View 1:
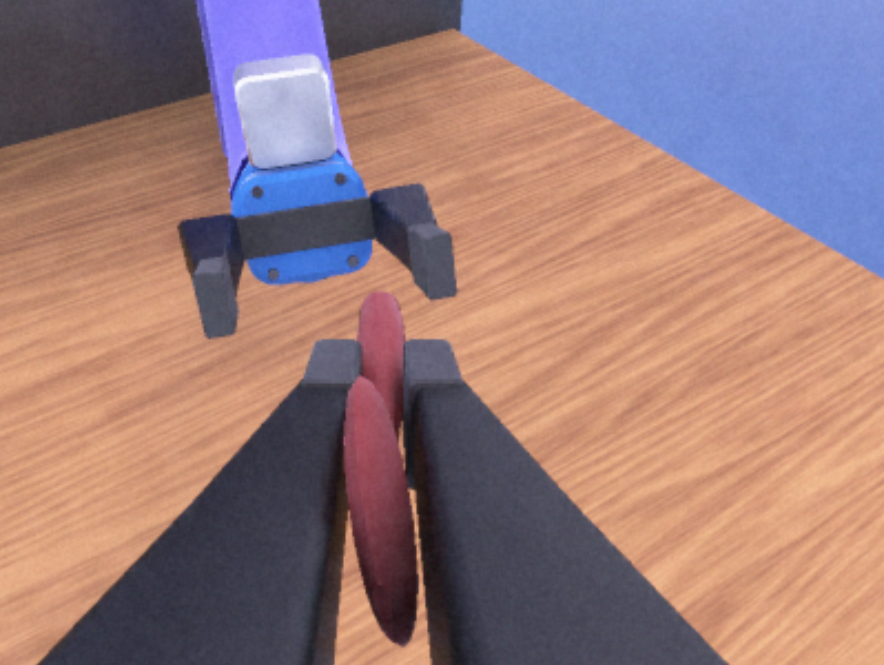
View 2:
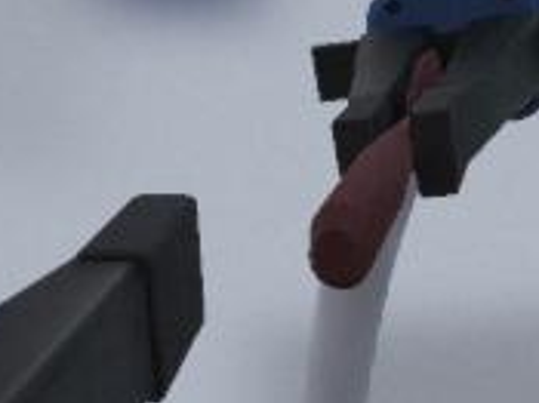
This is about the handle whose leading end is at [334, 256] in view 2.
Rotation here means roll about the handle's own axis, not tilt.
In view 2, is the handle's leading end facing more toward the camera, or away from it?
toward
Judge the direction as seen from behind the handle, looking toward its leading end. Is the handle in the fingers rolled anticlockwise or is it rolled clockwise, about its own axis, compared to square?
anticlockwise
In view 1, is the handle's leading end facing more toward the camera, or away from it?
away
